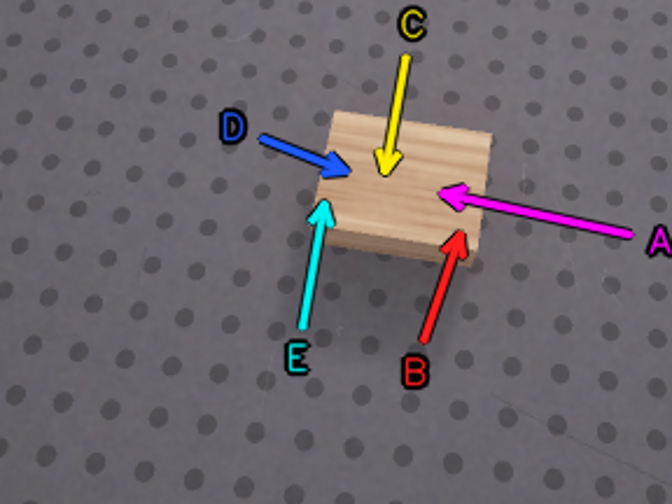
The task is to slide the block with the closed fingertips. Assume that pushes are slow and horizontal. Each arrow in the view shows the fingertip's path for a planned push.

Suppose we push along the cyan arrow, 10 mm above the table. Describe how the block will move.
It slides, and turns clockwise by about 25° (seen from above).
